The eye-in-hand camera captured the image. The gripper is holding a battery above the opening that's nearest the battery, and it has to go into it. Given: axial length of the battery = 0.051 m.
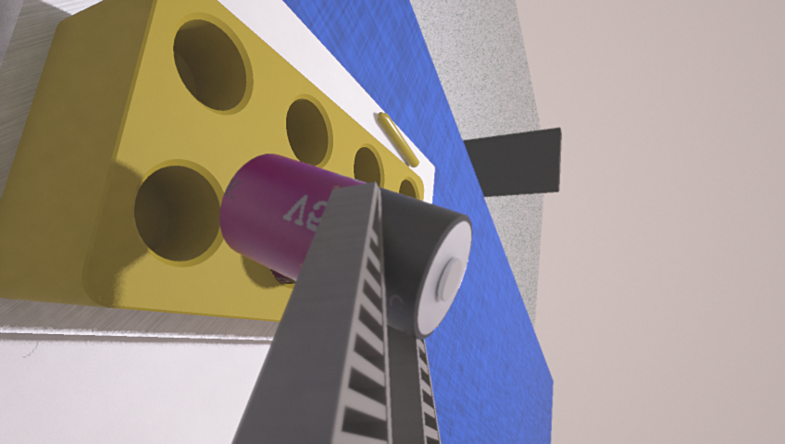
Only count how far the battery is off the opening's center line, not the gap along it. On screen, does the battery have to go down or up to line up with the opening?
Down
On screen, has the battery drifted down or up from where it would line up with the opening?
Up
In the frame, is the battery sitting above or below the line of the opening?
Above
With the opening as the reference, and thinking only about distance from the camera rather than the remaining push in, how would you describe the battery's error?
Closer to the camera than the target
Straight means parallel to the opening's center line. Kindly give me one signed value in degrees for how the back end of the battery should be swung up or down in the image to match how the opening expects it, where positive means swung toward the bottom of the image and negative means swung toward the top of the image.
-20°
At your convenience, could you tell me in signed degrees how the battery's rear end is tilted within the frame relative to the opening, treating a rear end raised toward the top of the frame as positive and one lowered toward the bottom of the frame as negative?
-20°
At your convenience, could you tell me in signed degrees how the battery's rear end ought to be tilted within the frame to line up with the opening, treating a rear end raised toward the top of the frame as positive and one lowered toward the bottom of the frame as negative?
+20°
